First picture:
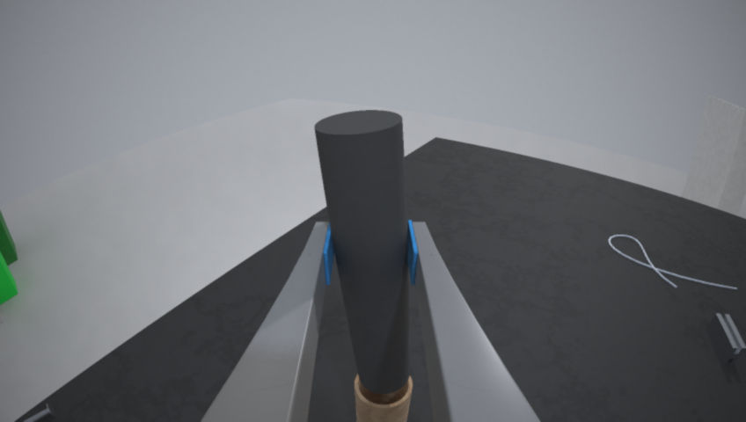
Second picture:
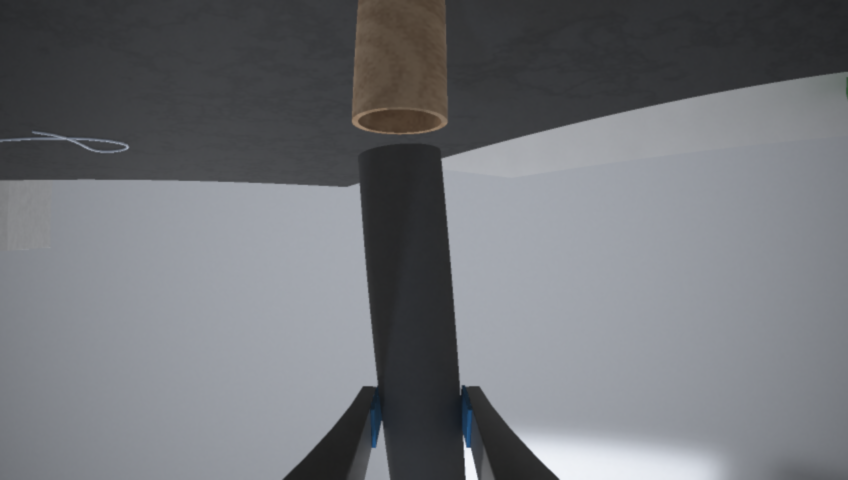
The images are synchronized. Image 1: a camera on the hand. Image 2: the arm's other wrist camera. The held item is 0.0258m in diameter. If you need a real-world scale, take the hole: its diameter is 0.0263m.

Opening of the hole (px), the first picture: [383, 383]
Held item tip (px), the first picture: [384, 372]
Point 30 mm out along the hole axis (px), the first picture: [385, 348]
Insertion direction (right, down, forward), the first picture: [0.00, 0.88, 0.47]
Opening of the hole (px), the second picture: [399, 122]
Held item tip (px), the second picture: [399, 154]
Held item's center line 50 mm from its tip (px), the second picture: [412, 316]
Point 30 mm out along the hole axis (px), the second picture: [399, 217]
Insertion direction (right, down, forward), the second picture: [0.00, -1.00, 0.00]
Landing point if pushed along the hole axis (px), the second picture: [399, 122]
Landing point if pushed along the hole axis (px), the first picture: [383, 383]
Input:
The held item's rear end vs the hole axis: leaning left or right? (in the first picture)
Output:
Left
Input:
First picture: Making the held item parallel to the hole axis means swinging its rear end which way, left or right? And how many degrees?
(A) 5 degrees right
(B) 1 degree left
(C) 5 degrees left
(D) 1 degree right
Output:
A
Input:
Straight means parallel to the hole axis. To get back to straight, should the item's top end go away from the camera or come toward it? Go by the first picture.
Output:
Away
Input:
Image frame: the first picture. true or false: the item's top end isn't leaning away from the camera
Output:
true
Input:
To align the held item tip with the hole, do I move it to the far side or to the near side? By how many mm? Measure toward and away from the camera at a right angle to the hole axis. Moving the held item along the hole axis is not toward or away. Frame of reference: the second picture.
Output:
0 mm
